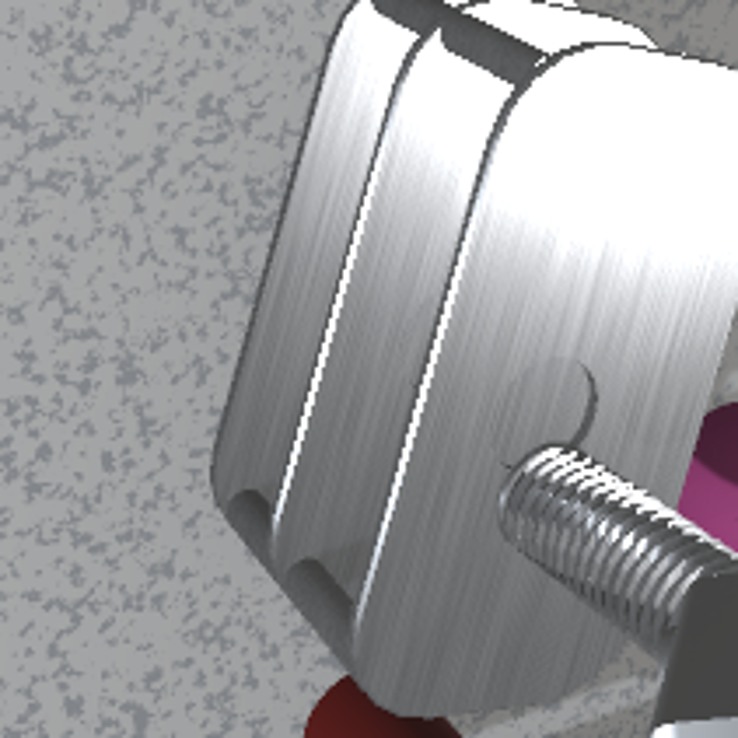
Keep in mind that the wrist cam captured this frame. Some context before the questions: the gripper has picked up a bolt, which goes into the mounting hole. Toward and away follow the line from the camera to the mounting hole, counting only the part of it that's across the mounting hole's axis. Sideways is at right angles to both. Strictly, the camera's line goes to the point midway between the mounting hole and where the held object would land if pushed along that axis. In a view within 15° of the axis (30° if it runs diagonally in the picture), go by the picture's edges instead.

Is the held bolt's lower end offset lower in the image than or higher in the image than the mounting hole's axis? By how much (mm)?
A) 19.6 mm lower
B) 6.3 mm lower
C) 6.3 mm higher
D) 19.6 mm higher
B

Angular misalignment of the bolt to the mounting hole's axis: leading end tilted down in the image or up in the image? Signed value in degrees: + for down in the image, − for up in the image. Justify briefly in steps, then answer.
Leading end at [542, 494]
20 mm back along its center line: [654, 575]
If it were straight, that would be at [649, 587]
The difference has a component of 12.3 px up in the image
At about 11.03 px/mm, that's 12.3 / 11.03 = 1.1 mm
Its rear end leans asin(1.1 / 20) = 3° that way, so its leading end points down in the image
Answer: 3

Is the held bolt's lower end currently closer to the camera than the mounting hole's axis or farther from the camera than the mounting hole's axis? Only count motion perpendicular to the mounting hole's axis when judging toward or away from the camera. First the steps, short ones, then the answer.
Leading end at [542, 494], mounting hole at [544, 415]
Gap along the axis ≈ 9.0 mm
Pushed straight in, it lands at [500, 457]
Its miss has a component of 7.7 px closer to the camera
Scale that way ≈ 6.96 px/mm
Offset = 7.7 / 6.96 = 1.1 mm
Answer: Closer
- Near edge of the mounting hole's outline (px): [508, 384]
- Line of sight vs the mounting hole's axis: 41 deg
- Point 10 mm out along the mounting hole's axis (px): [593, 454]
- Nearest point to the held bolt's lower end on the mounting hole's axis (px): [588, 450]
